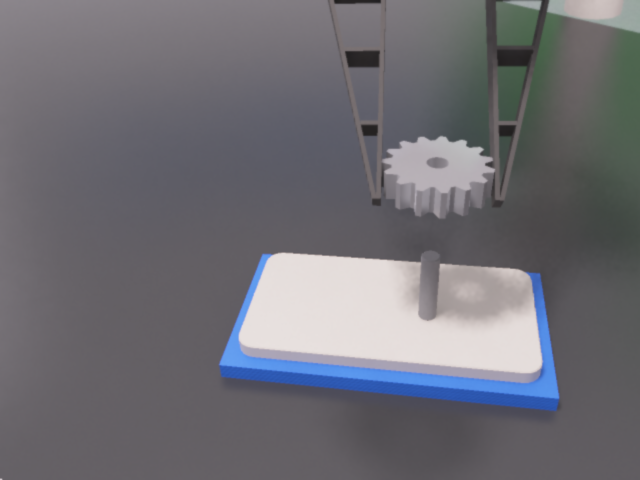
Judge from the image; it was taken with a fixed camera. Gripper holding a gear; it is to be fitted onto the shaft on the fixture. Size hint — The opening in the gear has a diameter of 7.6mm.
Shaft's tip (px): (430, 255)
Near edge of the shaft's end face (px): (430, 260)
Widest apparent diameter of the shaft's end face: 17 px
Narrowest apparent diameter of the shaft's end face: 10 px
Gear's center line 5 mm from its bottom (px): (436, 174)
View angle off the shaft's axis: 53°
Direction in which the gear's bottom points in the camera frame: [0.04, 0.81, 0.58]
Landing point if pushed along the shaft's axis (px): (431, 254)
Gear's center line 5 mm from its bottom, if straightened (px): (436, 174)

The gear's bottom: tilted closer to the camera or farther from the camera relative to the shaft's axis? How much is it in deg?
Farther, 1°
